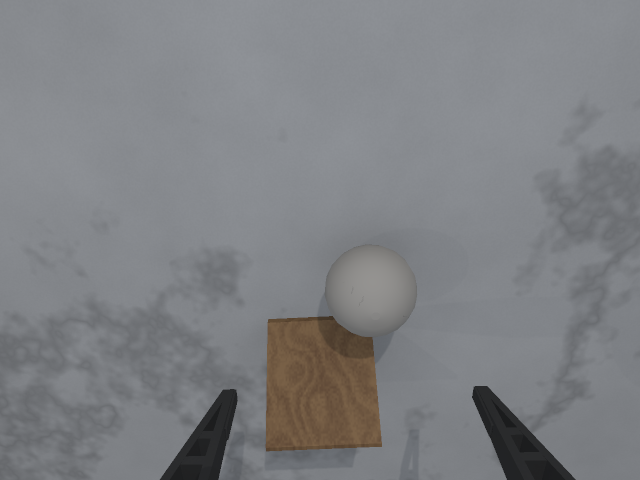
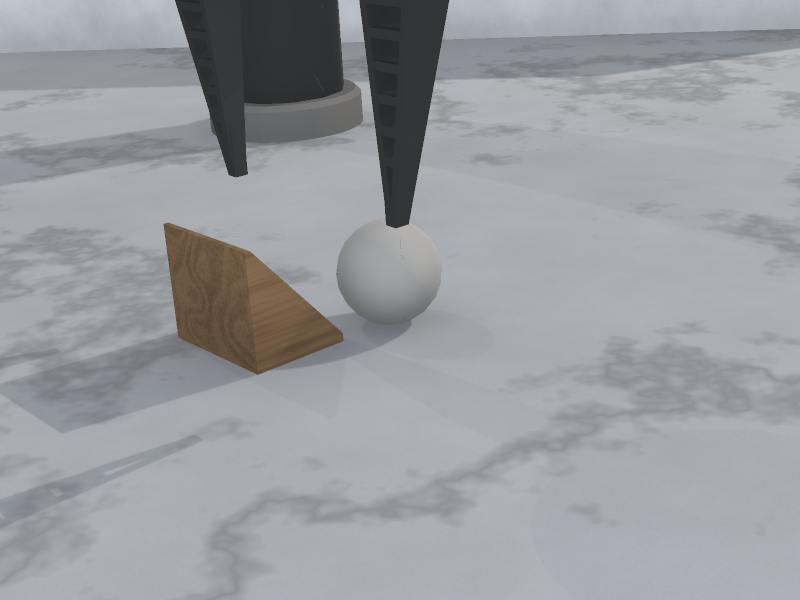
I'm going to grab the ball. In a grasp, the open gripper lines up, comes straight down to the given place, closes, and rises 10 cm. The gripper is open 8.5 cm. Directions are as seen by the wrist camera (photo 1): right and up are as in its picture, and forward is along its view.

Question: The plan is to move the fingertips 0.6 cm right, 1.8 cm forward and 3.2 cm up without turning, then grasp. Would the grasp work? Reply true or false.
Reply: true

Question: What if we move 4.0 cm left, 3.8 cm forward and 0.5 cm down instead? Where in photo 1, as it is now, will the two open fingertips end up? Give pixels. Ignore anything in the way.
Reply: (164, 375) and (352, 373)

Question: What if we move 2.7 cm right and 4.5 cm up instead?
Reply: (312, 269) and (548, 265)

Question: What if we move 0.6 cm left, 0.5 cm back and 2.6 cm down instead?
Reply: (217, 474) and (461, 472)

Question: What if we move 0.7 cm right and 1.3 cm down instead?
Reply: (255, 429) and (491, 426)
